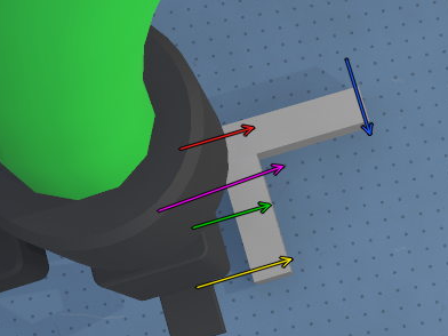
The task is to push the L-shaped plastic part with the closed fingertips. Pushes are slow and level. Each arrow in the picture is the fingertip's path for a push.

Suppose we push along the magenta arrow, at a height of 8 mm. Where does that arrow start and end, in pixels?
From (158, 210) to (282, 166)

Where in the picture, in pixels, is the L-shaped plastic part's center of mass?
(275, 168)

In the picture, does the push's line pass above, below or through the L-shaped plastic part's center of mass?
Through it

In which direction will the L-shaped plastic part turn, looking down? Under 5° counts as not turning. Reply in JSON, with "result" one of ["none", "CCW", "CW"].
{"result": "none"}
